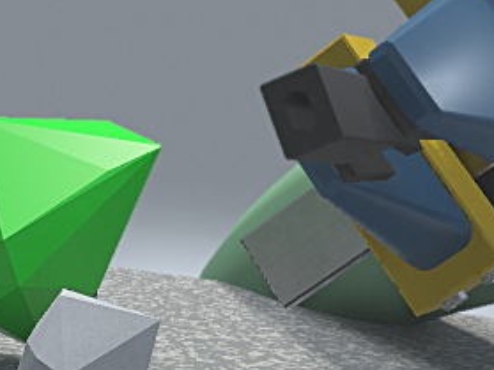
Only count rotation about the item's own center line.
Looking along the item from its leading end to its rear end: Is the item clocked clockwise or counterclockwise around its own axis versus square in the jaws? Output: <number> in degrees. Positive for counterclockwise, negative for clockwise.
-13.7
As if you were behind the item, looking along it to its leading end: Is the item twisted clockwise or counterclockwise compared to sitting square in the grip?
counterclockwise
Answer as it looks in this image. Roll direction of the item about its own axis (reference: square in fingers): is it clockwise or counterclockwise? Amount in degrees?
13.7° clockwise
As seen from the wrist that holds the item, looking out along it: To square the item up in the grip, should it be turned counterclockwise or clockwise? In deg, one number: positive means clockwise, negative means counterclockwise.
13.7
